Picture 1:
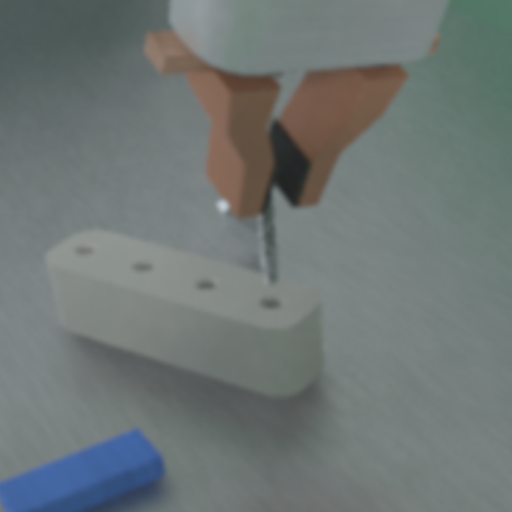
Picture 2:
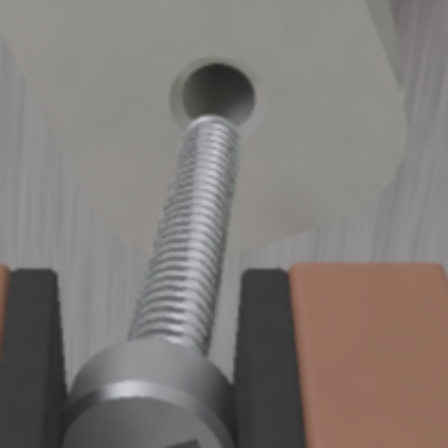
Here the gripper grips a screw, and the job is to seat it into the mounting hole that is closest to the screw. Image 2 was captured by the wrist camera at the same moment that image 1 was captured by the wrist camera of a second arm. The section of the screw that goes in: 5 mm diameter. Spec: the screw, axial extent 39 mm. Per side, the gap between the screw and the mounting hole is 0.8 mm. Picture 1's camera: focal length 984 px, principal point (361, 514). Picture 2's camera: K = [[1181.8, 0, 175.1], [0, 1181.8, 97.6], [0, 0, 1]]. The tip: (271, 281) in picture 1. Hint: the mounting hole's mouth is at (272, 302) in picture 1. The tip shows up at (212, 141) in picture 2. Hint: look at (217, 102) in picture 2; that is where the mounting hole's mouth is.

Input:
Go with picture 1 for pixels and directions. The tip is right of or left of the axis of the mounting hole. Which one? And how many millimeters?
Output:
0 mm
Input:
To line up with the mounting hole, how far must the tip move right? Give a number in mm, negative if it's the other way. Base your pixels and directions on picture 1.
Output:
0
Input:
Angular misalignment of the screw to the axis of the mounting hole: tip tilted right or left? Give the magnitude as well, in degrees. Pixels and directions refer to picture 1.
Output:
0°
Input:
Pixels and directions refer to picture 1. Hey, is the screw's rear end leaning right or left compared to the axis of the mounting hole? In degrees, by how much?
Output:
0°
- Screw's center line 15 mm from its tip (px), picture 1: (268, 239)
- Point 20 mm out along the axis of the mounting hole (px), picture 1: (268, 247)
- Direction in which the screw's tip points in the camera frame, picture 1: [0.01, 0.73, 0.68]
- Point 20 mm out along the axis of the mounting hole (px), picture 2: (192, 212)
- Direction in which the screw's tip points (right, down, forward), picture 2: [0.12, -0.39, 0.91]
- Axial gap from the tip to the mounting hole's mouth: 8 mm
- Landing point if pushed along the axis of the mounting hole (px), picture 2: (220, 103)
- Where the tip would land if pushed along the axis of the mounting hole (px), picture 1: (273, 302)
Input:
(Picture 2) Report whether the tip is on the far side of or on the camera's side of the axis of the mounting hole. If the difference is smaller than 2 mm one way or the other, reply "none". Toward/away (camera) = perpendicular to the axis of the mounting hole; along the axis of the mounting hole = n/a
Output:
none
